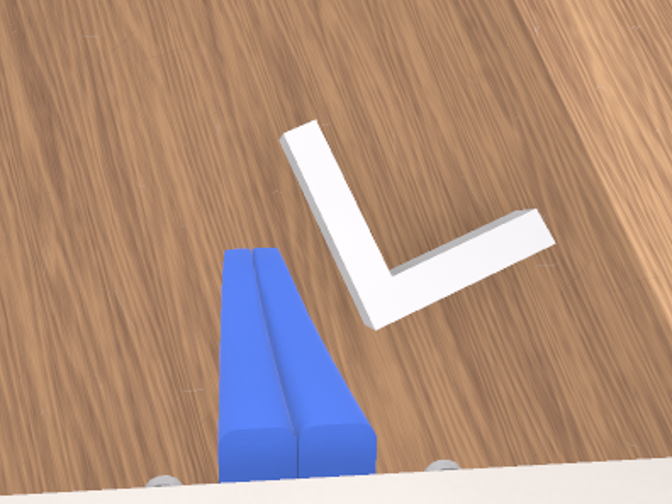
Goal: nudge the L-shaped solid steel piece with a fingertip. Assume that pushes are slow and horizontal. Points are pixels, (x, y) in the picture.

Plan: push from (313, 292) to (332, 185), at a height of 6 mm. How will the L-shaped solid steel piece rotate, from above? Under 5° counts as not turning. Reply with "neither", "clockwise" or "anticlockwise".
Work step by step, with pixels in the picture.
In the picture, it goes mostly up.
The center of mass is at (395, 237).
The push's line passes left of the center of mass.
Pushing up, left of the center of mass, turns it clockwise.
Answer: clockwise
